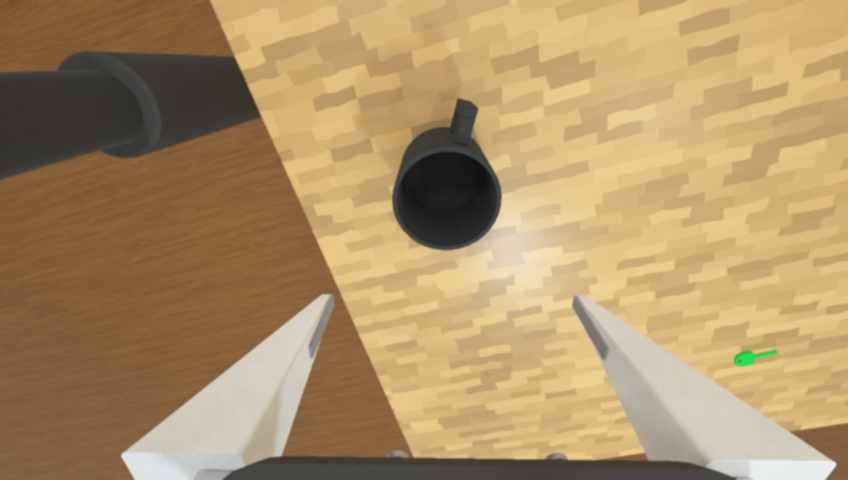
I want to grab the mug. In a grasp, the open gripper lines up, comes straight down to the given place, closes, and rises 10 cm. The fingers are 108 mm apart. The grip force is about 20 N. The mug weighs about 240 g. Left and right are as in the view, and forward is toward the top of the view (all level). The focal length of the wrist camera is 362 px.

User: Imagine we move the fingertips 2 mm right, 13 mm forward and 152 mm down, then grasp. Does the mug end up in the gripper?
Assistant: Yes.

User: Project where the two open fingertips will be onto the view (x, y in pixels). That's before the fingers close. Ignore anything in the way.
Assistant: [379, 177] and [512, 177]

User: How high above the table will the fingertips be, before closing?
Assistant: 65 mm
